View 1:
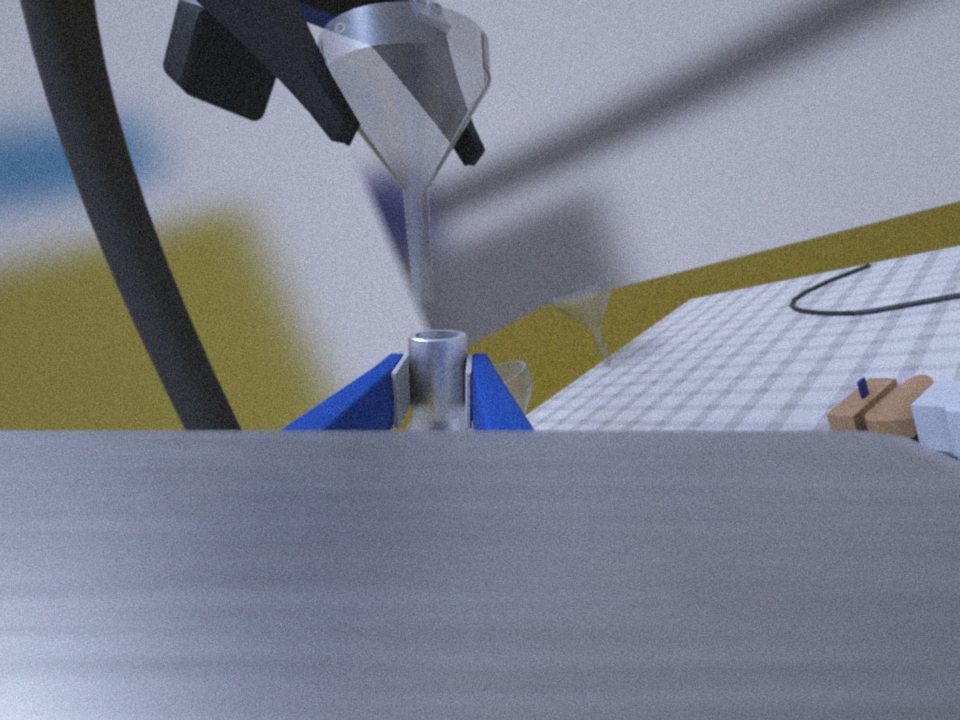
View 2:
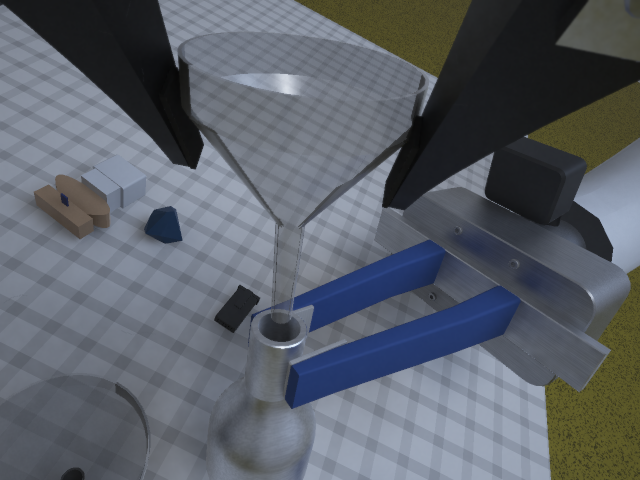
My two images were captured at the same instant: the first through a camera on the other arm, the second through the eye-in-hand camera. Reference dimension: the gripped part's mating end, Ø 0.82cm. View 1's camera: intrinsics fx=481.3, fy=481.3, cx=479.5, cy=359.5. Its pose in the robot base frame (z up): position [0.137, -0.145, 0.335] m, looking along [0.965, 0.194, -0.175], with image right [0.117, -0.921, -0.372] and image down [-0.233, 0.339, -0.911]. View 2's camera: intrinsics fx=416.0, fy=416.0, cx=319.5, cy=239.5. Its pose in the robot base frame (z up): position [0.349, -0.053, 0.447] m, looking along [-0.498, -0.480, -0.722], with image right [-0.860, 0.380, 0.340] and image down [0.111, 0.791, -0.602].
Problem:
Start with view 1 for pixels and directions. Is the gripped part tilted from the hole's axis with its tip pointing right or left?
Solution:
Right
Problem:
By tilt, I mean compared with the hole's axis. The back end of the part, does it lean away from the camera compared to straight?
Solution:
Yes
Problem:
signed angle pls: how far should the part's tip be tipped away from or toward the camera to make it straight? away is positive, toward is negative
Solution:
+6°
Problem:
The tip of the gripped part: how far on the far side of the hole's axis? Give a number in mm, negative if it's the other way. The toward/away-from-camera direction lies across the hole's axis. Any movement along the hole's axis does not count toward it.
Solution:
4.2
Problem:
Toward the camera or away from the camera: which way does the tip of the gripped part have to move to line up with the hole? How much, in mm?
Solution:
Toward, 4.2 mm
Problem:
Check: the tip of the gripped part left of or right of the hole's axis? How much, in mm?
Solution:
Left, 4.3 mm
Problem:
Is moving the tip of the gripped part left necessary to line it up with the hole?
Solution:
No
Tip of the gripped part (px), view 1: [423, 303]
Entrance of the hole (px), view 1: [437, 334]
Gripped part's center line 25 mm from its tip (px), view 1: [418, 227]
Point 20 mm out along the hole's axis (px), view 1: [436, 273]
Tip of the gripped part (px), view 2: [281, 316]
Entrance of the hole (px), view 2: [279, 326]
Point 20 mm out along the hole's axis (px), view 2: [287, 280]
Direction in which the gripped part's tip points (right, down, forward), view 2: [-0.12, 0.80, 0.58]
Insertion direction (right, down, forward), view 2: [-0.17, 0.85, 0.49]
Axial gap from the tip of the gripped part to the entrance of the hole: 10.0 mm
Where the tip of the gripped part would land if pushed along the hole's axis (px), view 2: [277, 338]
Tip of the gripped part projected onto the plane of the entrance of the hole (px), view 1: [424, 332]
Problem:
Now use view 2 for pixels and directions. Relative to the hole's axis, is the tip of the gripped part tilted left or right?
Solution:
Right
